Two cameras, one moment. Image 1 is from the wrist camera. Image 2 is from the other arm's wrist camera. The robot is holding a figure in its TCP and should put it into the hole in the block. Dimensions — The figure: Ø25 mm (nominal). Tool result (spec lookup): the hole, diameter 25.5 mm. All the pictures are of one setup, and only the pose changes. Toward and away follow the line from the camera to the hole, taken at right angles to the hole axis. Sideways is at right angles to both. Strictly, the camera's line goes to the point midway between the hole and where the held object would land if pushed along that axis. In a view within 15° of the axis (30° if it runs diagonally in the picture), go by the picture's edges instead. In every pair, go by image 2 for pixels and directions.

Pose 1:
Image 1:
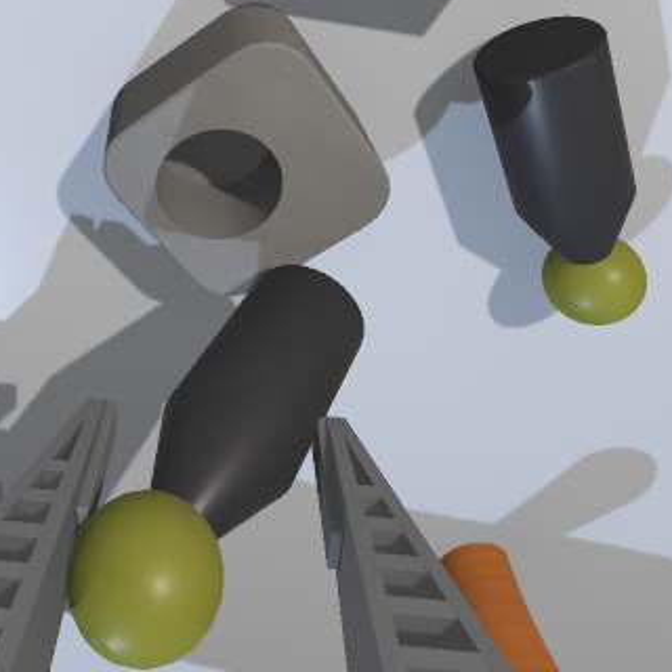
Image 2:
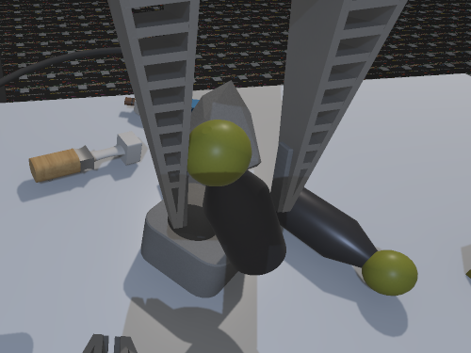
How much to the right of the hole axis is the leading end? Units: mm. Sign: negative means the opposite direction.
31.0
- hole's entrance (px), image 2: (193, 221)

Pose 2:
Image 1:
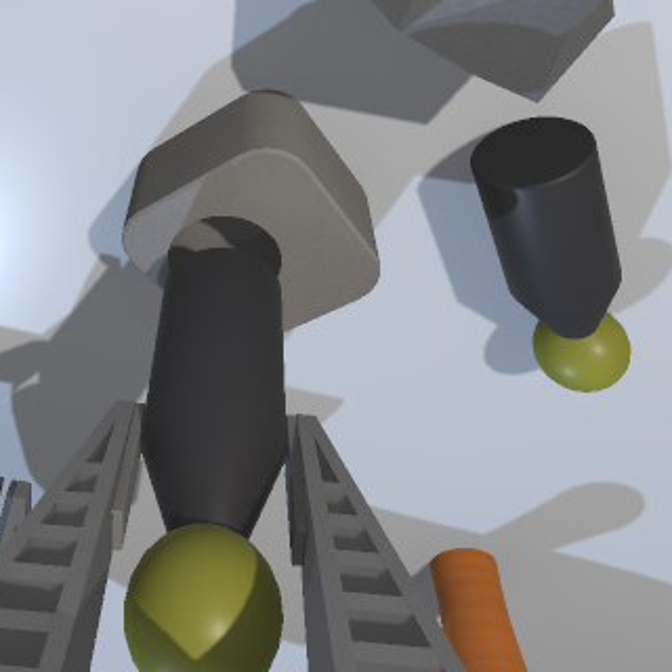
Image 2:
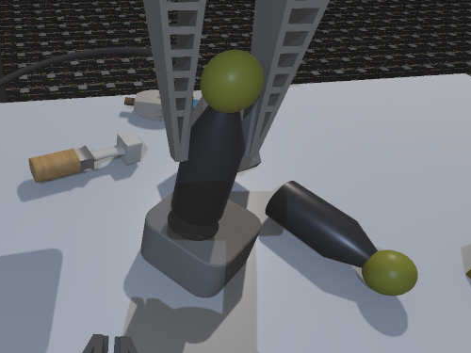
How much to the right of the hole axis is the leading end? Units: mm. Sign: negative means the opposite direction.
0.0
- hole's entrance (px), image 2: (193, 221)

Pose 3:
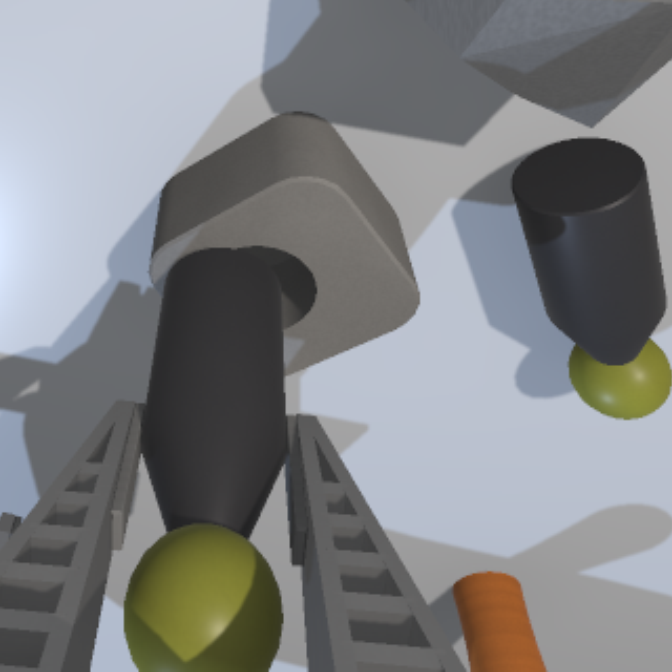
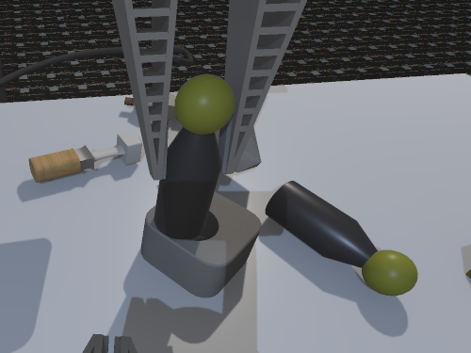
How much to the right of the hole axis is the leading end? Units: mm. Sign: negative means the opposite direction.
-6.6
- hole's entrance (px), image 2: (193, 221)

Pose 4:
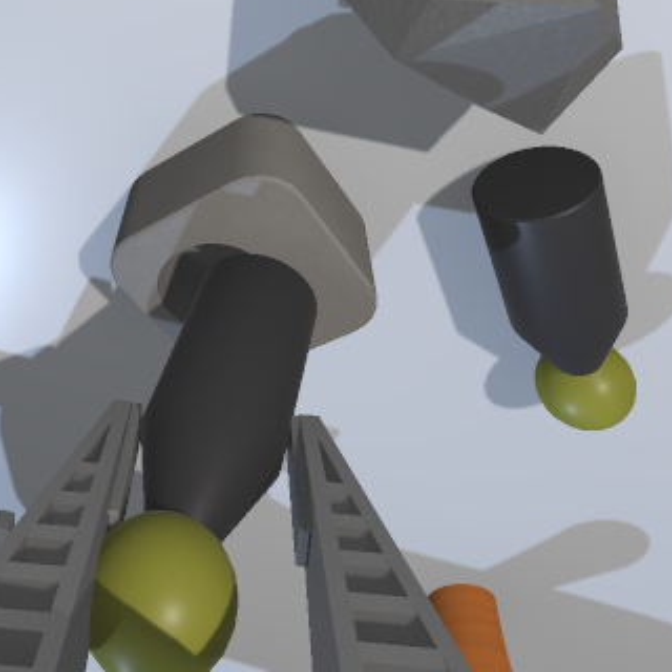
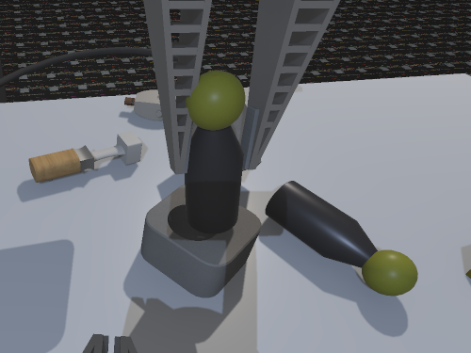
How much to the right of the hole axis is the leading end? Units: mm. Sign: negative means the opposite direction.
7.8
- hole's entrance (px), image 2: (193, 221)

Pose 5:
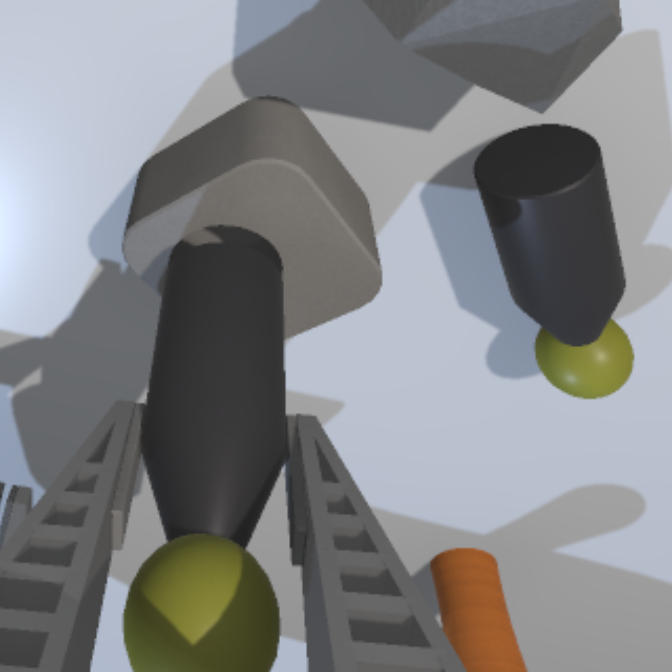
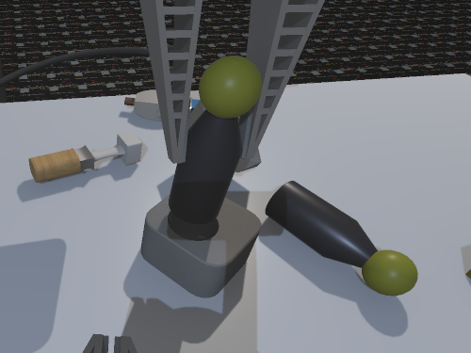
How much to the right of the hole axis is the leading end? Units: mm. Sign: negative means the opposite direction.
-1.7
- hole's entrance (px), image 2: (193, 221)

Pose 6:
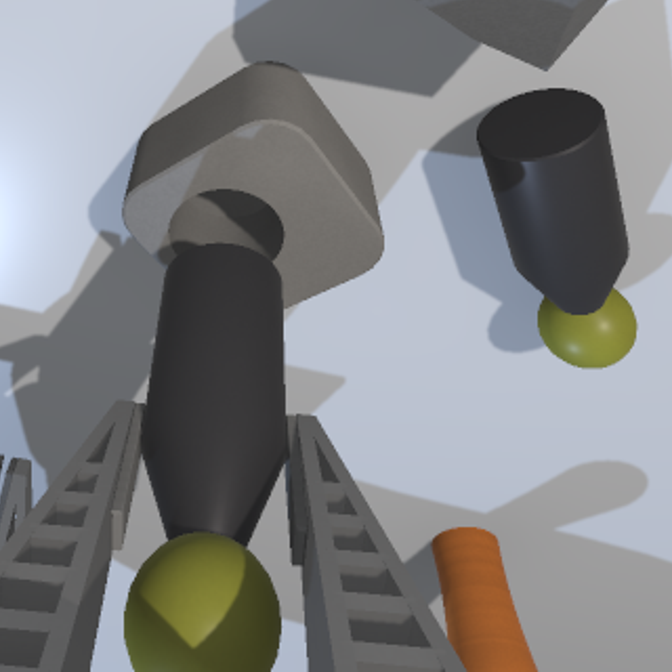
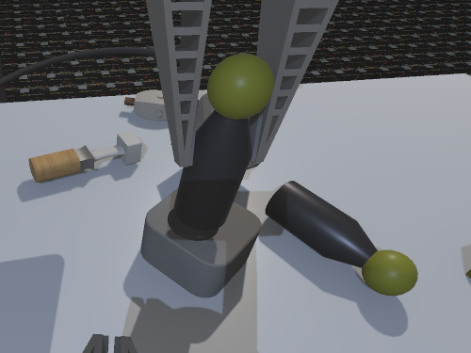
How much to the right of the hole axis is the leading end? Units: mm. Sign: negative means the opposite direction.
1.9
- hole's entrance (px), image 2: (193, 221)
